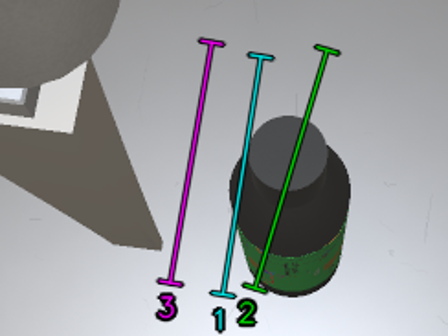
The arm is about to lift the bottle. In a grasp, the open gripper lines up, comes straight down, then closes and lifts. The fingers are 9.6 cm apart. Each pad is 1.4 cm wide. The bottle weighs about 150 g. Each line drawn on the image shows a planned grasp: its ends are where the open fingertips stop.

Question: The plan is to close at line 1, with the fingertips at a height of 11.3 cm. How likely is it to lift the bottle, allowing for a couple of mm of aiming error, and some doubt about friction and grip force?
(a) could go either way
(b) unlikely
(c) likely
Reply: b
